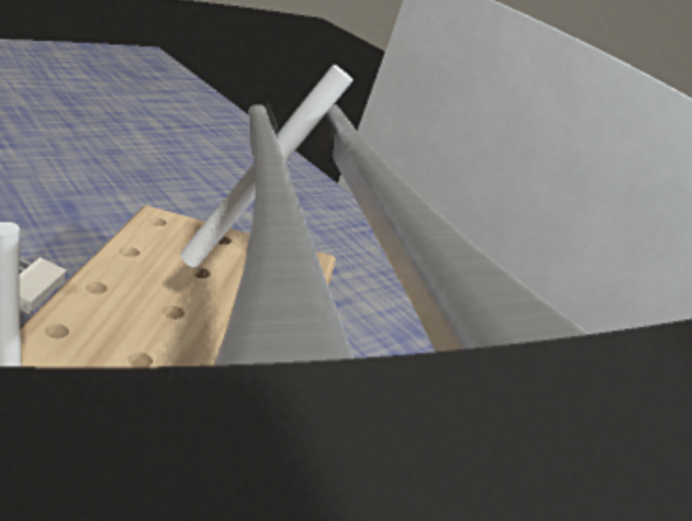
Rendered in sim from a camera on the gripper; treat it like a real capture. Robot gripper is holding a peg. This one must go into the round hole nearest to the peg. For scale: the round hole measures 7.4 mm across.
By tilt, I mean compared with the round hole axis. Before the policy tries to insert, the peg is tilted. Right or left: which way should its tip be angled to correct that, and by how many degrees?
Right, 28 degrees

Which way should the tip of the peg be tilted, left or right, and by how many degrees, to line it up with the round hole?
Right, 28 degrees

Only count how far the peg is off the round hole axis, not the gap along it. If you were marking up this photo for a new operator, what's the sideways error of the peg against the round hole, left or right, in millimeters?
Right, 2.6 mm

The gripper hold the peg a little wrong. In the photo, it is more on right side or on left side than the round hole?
Right side

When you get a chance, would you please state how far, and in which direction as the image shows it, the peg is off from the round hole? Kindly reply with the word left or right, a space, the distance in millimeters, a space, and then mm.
right 2.6 mm

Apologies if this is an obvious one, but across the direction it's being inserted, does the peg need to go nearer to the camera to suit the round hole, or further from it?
further
